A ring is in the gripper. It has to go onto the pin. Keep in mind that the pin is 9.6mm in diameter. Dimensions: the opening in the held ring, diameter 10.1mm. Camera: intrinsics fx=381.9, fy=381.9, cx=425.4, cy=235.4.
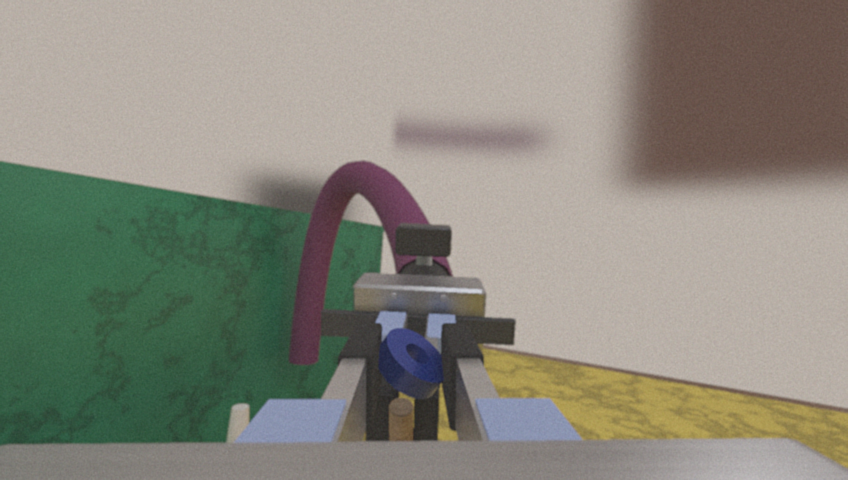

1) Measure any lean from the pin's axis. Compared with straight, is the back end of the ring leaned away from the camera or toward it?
Away from the camera
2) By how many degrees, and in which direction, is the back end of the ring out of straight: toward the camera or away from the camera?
3°, away from the camera
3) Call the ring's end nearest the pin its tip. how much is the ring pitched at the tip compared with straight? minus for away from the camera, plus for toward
+3°
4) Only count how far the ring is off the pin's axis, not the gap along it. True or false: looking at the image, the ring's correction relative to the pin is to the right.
False
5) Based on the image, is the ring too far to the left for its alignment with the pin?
No
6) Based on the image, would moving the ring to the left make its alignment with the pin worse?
No
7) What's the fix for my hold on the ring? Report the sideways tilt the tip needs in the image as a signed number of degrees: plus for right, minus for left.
32°
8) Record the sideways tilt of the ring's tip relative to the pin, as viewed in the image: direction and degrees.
Left, 32°
